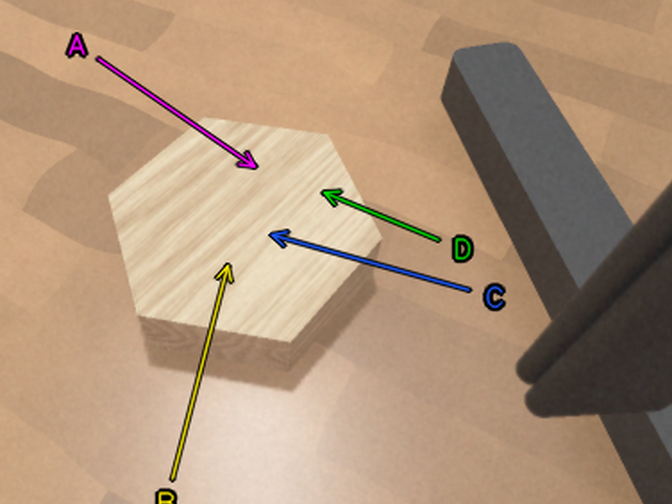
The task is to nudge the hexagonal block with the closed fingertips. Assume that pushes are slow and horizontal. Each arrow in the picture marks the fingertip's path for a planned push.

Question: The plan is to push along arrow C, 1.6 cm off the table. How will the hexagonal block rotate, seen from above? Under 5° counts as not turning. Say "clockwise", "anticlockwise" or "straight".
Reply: straight
